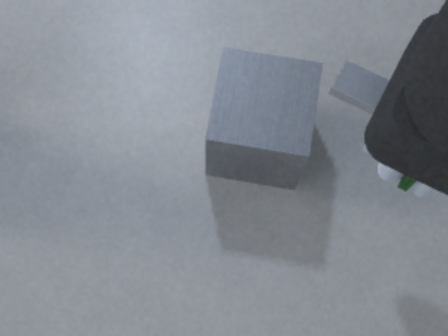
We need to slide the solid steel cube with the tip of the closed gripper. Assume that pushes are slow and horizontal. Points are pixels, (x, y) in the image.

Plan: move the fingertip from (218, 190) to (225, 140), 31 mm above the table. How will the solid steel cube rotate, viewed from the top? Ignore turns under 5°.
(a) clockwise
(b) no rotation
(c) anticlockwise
a
